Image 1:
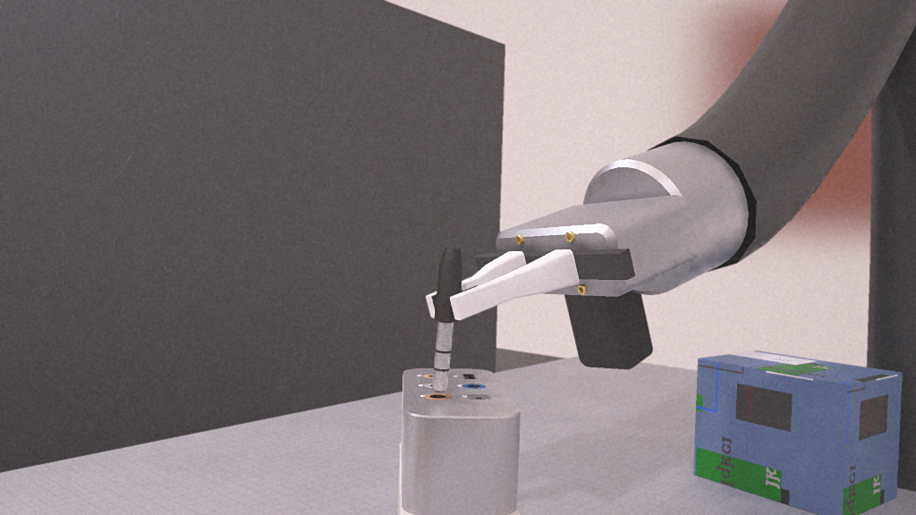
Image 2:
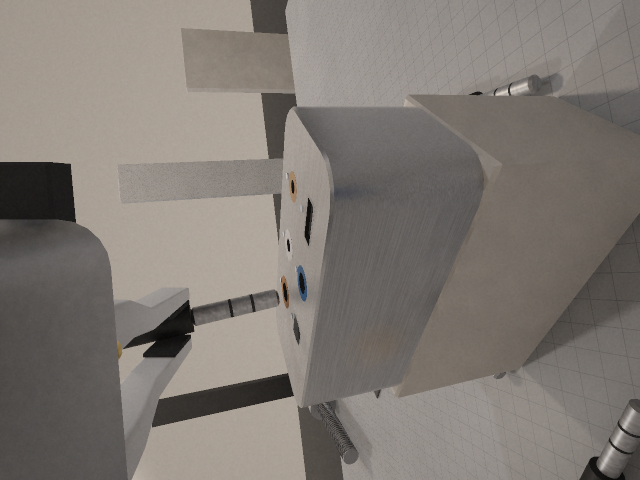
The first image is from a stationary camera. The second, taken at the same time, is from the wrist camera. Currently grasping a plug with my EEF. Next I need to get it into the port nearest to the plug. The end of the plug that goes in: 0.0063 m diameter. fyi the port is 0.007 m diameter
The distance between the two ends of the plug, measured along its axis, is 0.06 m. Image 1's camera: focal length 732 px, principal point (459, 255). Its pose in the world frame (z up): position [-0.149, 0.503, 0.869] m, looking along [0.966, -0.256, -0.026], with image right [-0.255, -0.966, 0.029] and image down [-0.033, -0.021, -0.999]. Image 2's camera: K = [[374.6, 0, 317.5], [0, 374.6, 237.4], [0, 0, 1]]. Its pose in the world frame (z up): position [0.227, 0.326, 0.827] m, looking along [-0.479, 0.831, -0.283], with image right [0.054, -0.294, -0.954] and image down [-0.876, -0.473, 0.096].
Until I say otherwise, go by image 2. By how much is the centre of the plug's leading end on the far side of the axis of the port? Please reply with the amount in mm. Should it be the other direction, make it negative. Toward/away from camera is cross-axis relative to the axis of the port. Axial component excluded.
0.9
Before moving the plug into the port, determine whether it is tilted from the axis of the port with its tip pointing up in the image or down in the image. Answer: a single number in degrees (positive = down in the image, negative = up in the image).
-5
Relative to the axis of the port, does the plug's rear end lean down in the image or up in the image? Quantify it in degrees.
Down, 5 degrees
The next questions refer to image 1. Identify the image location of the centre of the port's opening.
(437, 396)
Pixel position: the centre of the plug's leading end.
(439, 391)
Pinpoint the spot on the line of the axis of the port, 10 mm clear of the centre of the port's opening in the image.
(438, 372)
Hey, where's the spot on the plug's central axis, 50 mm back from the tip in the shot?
(450, 271)
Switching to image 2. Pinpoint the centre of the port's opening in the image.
(285, 292)
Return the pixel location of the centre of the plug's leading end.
(278, 297)
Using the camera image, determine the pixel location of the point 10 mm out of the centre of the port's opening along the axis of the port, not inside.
(257, 295)
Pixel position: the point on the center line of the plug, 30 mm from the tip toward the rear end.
(191, 317)
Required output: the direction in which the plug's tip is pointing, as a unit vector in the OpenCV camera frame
[0.94, -0.18, 0.29]
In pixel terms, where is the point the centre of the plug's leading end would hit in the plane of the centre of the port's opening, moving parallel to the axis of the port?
(285, 296)
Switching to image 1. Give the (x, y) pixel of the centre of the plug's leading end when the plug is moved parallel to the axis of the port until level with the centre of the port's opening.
(439, 397)
